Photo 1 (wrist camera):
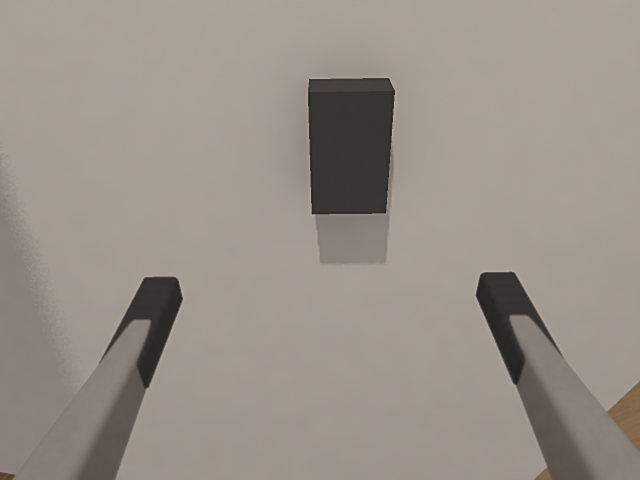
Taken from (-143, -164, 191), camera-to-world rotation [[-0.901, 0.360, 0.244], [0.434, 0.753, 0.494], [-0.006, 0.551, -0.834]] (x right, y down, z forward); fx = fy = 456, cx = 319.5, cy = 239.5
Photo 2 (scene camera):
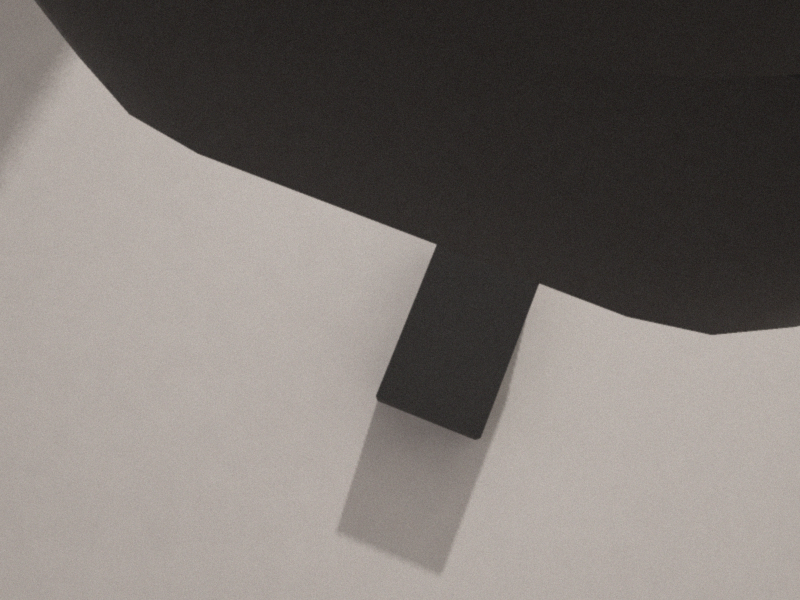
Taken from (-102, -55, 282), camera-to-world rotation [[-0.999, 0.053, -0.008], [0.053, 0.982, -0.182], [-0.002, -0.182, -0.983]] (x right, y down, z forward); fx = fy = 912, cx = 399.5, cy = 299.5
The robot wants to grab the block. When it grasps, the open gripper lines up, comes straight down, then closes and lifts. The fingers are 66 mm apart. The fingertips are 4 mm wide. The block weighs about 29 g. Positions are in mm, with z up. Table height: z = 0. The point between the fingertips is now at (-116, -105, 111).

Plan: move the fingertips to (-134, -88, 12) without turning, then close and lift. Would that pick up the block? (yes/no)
yes

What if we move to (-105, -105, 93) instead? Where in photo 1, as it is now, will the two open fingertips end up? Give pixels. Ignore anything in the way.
(166, 257) and (416, 254)

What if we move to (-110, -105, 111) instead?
(158, 297) and (449, 293)

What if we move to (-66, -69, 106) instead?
(119, 415) and (338, 413)

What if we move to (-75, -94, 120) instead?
(55, 400) and (329, 397)
